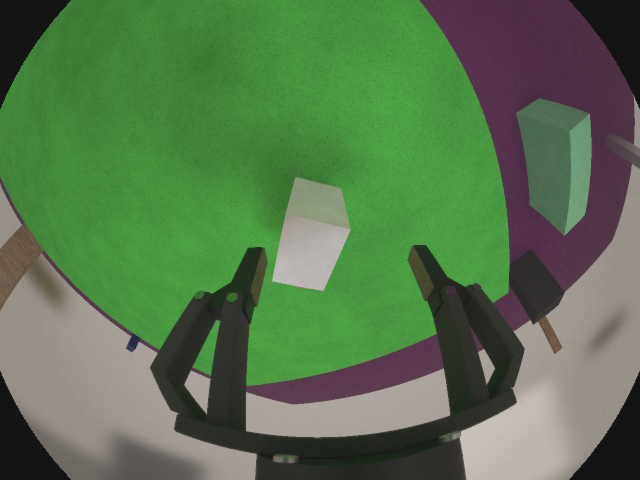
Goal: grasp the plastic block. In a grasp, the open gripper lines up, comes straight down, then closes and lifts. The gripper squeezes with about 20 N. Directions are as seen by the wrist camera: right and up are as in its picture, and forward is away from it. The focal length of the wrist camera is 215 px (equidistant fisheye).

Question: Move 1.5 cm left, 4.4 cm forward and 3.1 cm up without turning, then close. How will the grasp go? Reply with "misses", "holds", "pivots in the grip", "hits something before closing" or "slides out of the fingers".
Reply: holds

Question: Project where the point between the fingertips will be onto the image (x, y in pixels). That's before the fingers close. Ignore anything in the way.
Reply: (313, 206)

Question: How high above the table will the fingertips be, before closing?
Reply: 2.8 cm
